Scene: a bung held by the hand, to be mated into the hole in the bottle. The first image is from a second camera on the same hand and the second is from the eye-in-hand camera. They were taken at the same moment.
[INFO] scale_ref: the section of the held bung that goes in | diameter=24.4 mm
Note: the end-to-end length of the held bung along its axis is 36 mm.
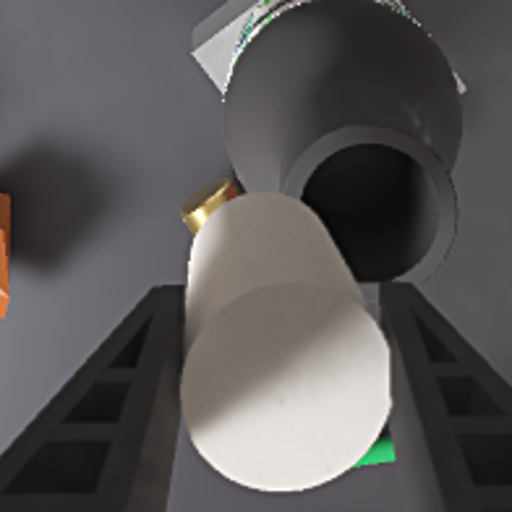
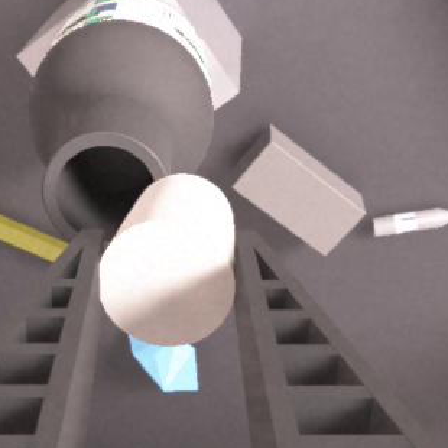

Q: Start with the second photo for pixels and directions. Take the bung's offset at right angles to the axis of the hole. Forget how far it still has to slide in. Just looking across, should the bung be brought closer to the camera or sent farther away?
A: farther away
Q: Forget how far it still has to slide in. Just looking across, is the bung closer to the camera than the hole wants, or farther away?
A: closer
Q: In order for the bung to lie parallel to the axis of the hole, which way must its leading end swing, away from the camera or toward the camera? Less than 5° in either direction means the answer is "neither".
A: neither
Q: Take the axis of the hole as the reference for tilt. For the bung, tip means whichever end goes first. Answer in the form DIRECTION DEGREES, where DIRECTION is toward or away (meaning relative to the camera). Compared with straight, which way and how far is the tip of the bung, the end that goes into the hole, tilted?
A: away 2
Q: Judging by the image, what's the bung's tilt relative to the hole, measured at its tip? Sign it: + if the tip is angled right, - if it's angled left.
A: 6°
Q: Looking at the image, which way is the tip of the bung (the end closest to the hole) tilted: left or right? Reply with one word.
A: right
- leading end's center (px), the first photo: (261, 261)
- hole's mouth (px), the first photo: (369, 213)
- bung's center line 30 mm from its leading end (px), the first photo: (282, 362)
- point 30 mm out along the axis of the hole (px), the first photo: (388, 282)
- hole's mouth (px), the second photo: (106, 194)
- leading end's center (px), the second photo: (183, 222)
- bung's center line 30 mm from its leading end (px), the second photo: (169, 273)
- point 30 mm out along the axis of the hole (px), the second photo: (96, 243)
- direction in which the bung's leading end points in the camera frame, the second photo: [0.07, -0.41, 0.91]
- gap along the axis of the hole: 1.94 cm
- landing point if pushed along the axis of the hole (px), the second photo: (182, 192)
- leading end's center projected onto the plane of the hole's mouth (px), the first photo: (263, 219)
